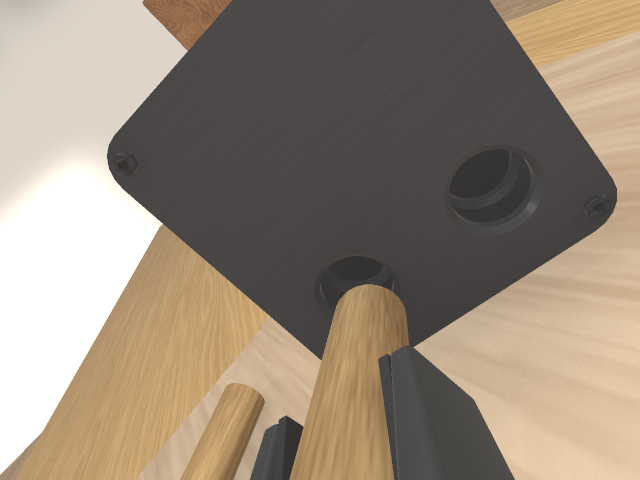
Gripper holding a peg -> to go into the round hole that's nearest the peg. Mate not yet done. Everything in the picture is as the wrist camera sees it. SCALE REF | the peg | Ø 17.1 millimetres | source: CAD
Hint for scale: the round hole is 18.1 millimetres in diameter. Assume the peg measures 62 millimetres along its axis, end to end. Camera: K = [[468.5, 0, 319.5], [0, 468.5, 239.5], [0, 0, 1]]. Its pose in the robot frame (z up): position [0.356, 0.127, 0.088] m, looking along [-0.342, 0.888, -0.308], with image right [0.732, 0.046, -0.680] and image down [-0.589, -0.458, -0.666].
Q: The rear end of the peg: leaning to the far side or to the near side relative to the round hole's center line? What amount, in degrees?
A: 13° to the near side
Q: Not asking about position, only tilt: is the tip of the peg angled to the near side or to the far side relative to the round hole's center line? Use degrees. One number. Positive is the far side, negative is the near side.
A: 13
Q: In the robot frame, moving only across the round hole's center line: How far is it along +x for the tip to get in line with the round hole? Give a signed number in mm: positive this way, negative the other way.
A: 0.4
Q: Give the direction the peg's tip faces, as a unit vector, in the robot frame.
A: [-0.08, 0.97, -0.22]
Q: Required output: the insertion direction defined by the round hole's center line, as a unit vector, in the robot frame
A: [0.00, 1.00, 0.00]
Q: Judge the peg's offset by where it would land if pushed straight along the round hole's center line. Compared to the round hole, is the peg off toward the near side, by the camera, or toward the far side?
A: Toward the far side, 4.3 mm.
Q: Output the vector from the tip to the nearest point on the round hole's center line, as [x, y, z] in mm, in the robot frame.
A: [0.4, 0.0, 5.1]
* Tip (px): (370, 318)
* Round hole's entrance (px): (356, 291)
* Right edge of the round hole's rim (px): (394, 289)
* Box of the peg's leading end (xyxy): [334, 284, 406, 350]
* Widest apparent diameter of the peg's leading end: 72 px
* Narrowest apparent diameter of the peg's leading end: 66 px
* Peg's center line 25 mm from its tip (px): (365, 373)
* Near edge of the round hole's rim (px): (354, 259)
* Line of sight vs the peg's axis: 24°
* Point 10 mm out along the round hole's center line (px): (357, 316)
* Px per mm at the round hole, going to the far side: 3.4
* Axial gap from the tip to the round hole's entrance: 5.4 mm
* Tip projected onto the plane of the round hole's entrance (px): (369, 305)
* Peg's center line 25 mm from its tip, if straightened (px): (376, 398)
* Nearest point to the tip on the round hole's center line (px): (357, 304)
